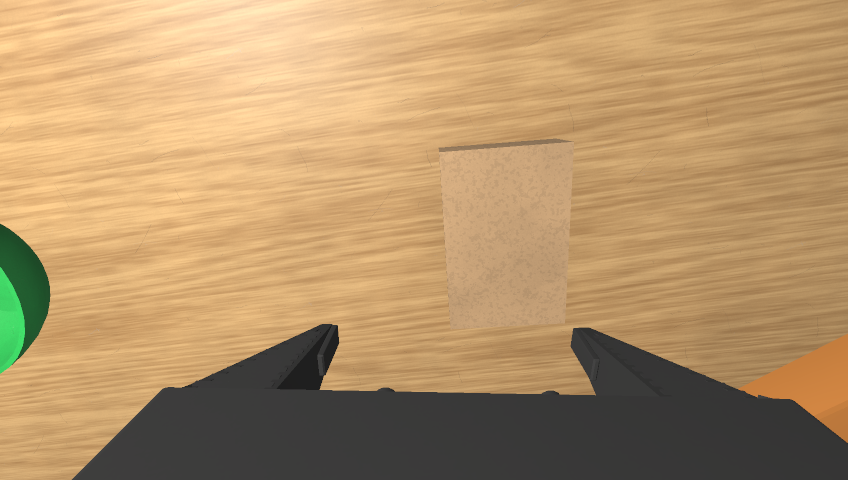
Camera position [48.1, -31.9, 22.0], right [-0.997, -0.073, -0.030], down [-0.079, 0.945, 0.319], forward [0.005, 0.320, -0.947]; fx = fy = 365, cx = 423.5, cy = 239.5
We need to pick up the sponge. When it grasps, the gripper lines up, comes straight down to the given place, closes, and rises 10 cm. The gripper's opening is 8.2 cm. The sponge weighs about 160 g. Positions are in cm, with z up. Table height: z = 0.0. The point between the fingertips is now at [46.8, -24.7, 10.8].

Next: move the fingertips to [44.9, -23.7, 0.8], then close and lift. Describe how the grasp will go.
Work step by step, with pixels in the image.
Open fingertips: [409, 259] and [542, 260]
Their height above the table: 0.8 cm
Way in: a finger hits the sponge at [552, 280].
Answer: A finger hits the sponge on the way in.

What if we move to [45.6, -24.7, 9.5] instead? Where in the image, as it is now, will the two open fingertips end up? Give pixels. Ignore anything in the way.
[378, 318] and [592, 321]

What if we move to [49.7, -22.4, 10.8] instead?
[262, 379] and [480, 383]
